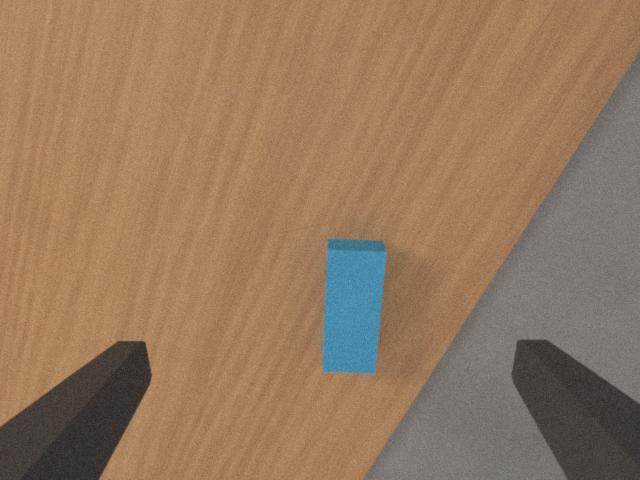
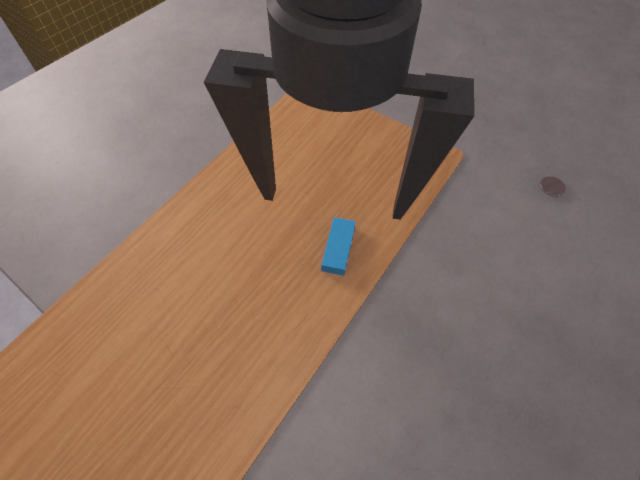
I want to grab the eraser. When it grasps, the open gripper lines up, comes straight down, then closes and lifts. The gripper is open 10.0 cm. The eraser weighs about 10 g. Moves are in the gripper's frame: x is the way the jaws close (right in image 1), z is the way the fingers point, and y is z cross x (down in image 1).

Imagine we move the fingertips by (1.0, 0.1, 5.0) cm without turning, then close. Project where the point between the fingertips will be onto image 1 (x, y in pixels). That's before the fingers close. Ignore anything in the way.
(354, 281)

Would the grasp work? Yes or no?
Yes

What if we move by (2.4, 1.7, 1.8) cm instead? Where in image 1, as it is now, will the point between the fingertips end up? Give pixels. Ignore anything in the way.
(403, 369)

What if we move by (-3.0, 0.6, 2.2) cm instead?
(240, 332)
